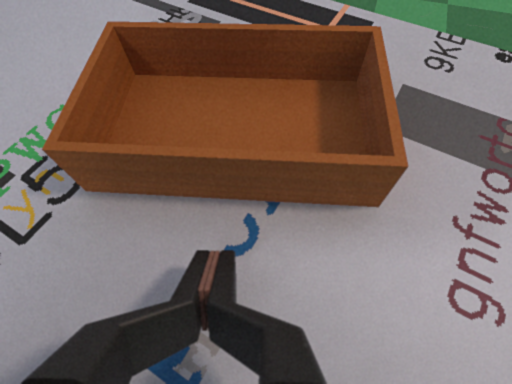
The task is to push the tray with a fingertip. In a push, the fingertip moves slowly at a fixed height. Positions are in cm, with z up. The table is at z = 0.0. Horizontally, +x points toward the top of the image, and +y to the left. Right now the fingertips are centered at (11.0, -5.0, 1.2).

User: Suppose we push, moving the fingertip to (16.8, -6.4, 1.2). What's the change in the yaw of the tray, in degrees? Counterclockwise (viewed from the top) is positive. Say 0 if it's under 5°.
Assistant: 10
